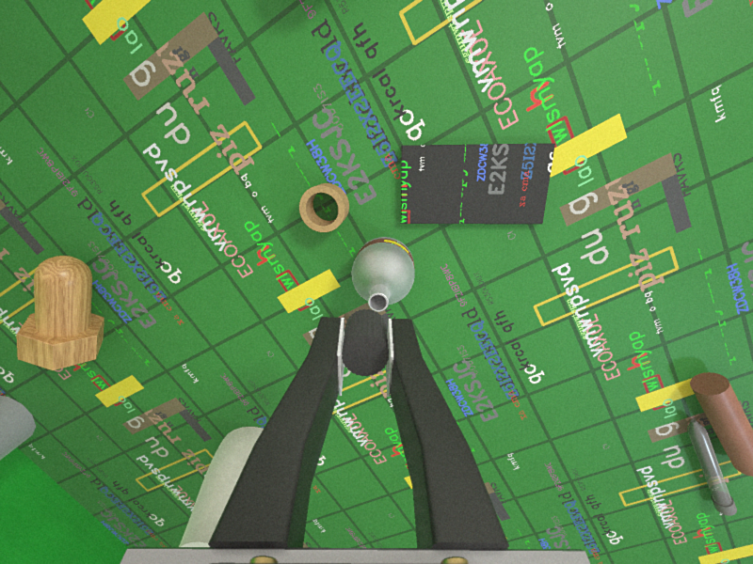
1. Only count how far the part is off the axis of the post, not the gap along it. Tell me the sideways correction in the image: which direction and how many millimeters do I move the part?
Right, 3.3 mm
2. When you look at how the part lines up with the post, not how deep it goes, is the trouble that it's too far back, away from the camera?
No
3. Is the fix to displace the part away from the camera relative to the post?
Yes
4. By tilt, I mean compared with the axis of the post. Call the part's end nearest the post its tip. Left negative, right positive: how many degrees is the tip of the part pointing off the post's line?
-5.0°
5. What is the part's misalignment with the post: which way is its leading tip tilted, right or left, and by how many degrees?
Left, 5.0 degrees
